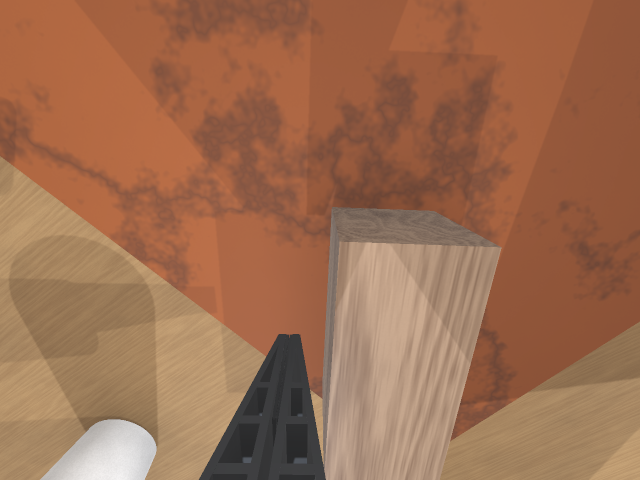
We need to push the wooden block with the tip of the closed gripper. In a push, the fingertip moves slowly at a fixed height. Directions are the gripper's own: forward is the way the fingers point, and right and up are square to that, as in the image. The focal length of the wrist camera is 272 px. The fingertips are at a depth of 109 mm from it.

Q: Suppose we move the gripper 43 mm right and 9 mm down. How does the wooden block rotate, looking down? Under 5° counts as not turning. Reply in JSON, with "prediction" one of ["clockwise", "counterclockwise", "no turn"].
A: {"prediction": "no turn"}

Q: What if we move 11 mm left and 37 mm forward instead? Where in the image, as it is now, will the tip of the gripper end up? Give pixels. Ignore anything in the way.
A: (276, 301)

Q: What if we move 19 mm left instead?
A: (243, 350)
